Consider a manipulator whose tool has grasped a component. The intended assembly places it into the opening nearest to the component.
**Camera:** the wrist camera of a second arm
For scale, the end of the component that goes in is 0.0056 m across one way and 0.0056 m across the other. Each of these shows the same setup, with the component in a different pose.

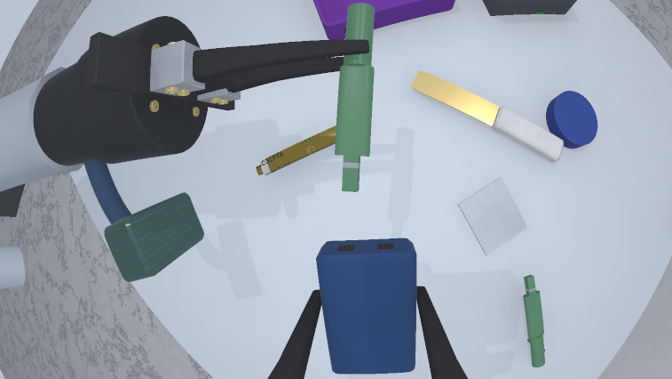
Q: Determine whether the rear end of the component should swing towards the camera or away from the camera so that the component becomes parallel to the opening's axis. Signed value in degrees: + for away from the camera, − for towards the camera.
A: -4

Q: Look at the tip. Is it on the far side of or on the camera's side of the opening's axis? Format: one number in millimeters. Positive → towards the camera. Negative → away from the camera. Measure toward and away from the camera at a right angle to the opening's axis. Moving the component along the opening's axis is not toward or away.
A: -2.0

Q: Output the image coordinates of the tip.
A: (350, 191)

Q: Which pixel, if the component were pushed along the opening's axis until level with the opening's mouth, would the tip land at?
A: (354, 245)

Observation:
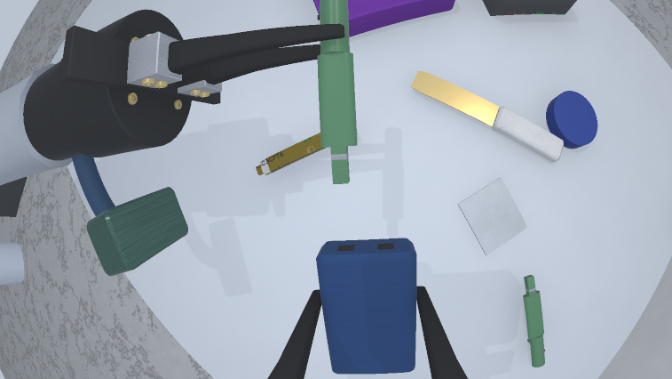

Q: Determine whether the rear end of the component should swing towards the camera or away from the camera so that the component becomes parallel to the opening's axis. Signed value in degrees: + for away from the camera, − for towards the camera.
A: 0

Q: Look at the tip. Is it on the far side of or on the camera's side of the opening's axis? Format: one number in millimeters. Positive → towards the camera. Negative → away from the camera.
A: 0.0

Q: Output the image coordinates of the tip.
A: (341, 183)

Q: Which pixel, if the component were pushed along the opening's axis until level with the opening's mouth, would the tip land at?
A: (346, 247)
